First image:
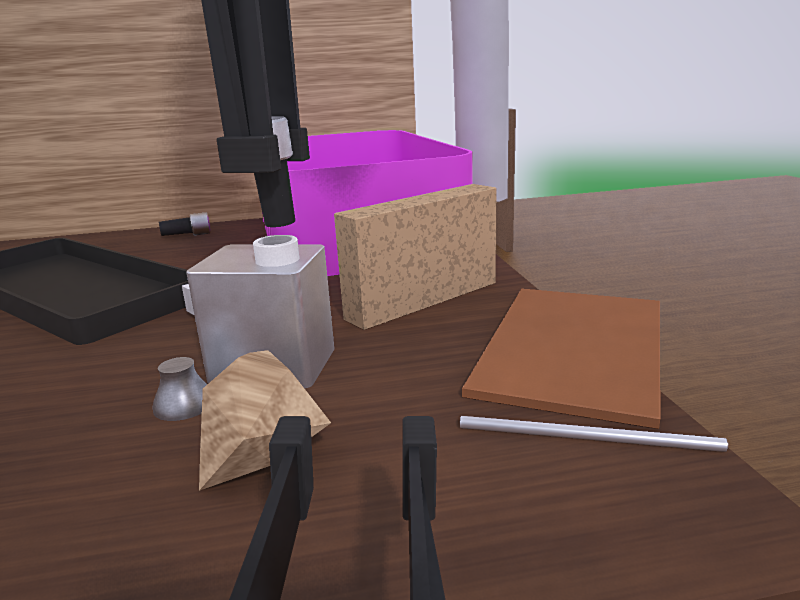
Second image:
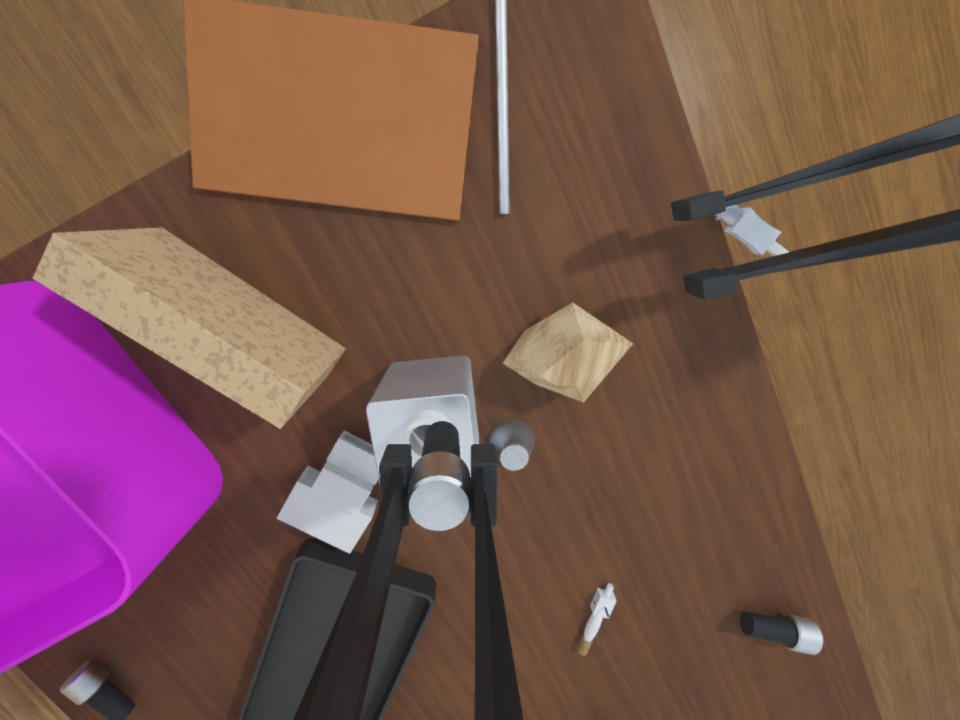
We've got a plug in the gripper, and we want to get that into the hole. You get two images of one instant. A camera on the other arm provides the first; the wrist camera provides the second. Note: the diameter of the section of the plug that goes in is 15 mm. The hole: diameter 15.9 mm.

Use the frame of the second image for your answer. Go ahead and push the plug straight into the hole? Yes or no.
No. Swing the plug's back end 3° left, pivoting on its tip. Shift the plug 5.7 mm left and 8.9 mm away from the camera. Then guide it straight in.
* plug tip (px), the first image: (280, 222)
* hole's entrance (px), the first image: (275, 240)
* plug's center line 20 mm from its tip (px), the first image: (272, 179)
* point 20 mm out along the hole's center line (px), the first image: (269, 198)
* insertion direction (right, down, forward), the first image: [0.05, 0.93, 0.36]
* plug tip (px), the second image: (442, 436)
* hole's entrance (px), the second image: (427, 441)
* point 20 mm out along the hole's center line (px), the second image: (422, 464)
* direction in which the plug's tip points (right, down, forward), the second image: [-0.05, -0.32, 0.95]
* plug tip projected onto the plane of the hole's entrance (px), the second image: (443, 424)
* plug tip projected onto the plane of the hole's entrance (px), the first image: (283, 245)

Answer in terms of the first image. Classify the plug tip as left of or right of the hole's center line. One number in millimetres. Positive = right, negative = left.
3.4

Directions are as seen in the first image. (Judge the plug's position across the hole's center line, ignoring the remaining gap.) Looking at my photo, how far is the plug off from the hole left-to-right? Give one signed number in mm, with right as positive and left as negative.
+3.4 mm
